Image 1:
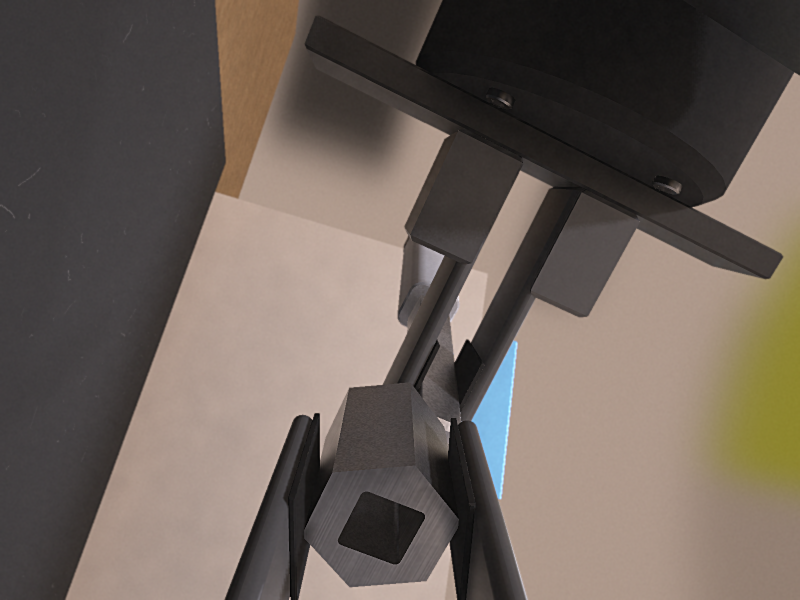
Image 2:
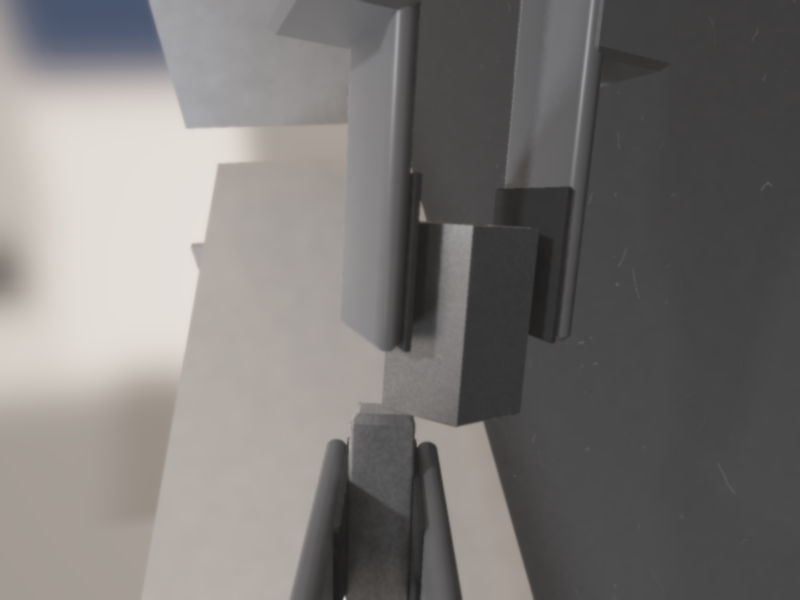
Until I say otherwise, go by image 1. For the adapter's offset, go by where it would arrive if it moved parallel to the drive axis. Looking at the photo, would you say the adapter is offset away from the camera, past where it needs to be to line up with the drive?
No

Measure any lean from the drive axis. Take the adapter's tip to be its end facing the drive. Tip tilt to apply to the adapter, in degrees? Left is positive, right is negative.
-2°

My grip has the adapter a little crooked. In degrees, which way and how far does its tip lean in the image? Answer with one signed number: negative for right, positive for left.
2°

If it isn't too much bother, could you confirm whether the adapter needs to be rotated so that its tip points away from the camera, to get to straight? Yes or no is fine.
No

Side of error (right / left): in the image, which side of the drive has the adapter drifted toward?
Left

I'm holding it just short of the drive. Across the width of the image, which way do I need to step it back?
To the right.
